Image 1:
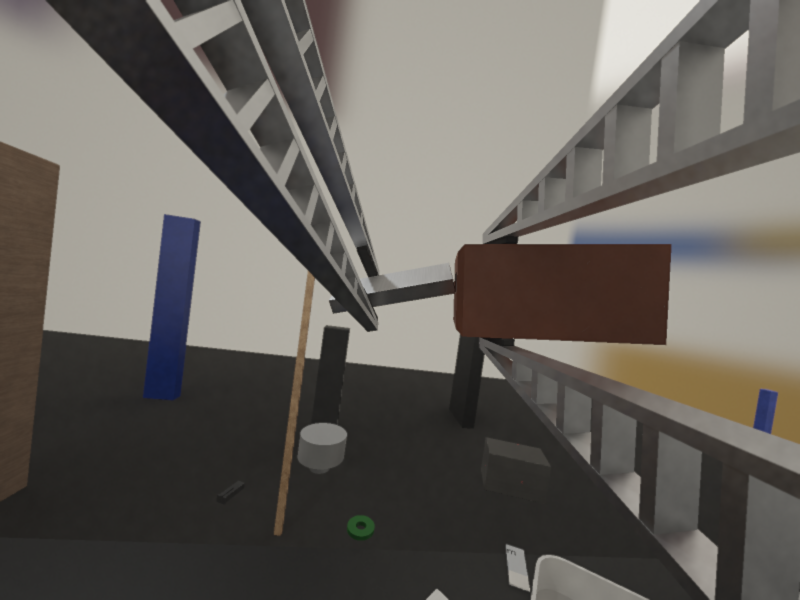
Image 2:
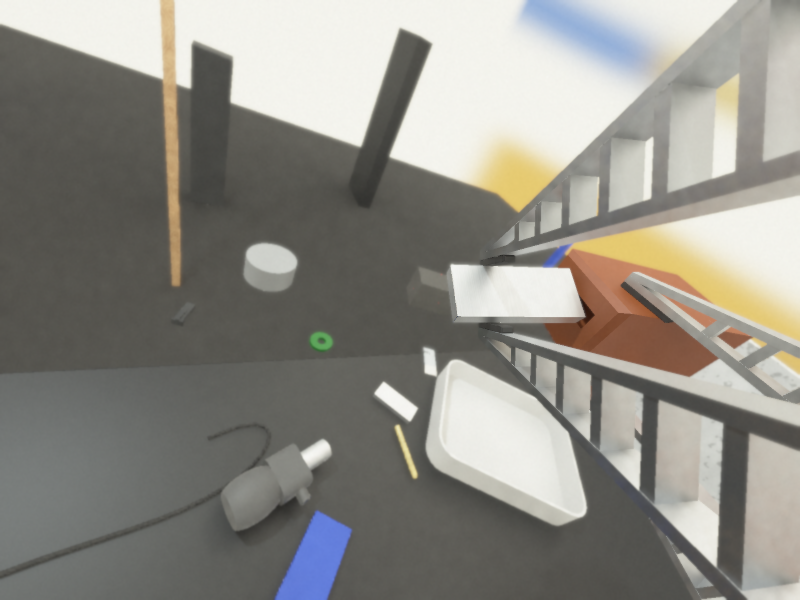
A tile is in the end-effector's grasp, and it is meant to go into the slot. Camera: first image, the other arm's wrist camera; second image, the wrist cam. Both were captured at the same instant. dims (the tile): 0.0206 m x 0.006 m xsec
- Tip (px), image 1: [452, 277]
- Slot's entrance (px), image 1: [455, 282]
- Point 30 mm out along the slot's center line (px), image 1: [381, 281]
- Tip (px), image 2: [572, 295]
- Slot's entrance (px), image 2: [572, 301]
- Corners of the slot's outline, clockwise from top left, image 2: [564, 276], [595, 315], [580, 328], [553, 290]
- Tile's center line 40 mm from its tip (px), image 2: [474, 293]
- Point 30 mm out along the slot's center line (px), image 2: [507, 289]
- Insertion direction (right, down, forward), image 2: [0.95, 0.15, 0.27]
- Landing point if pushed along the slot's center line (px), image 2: [575, 296]
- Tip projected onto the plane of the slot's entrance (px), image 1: [455, 277]

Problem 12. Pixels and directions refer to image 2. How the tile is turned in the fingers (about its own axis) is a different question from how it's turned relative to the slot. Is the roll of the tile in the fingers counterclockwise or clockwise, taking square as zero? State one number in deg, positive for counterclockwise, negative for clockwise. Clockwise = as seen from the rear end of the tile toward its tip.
27

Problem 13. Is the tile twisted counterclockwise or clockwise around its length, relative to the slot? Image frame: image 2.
Clockwise

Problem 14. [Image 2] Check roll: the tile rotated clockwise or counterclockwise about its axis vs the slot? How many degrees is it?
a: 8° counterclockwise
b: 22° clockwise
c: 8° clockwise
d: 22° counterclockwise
b

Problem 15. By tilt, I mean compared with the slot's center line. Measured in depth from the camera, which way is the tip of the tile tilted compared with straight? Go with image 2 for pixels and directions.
Toward the camera

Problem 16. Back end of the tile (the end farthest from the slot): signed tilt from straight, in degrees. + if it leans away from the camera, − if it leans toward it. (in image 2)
6°
